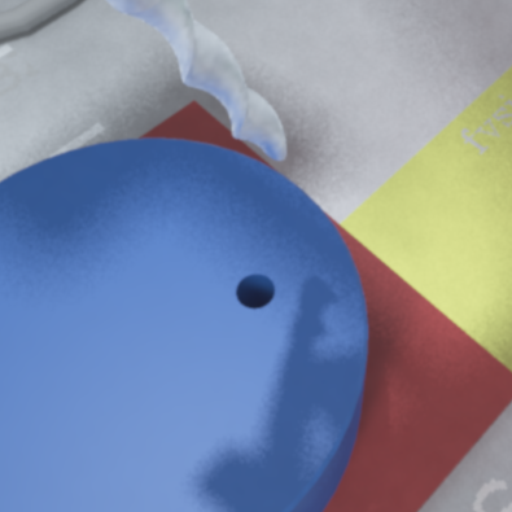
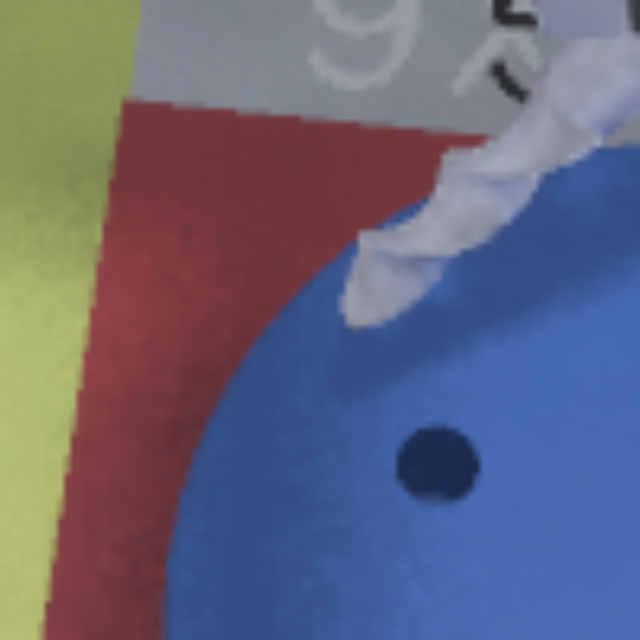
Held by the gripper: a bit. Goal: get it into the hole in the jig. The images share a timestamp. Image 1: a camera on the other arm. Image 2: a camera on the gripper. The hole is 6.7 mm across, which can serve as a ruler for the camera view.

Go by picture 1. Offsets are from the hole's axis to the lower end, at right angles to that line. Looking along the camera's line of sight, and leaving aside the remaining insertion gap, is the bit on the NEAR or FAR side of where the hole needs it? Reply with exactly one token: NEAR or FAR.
FAR
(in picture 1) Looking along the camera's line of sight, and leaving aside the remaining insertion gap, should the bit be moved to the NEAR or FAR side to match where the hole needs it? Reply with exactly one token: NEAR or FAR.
NEAR
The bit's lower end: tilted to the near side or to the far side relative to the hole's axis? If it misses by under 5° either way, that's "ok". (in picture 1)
far side
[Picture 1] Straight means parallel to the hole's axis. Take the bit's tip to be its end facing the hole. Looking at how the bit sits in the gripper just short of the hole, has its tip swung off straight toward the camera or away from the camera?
Its tip has swung 12° away from the camera.
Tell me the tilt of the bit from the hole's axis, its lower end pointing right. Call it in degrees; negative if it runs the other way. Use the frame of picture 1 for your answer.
+16
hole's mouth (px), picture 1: [255, 291]
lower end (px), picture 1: [271, 144]
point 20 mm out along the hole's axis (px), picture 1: [245, 233]
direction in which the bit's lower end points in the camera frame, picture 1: [0.15, 0.31, 0.94]
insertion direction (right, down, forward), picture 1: [-0.07, 0.54, 0.84]
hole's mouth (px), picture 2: [437, 465]
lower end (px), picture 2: [364, 289]
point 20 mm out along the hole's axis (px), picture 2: [447, 379]
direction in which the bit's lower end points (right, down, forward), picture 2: [-0.36, 0.44, 0.82]
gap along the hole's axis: 36 mm
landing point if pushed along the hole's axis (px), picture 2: [355, 456]
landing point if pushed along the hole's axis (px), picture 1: [283, 266]
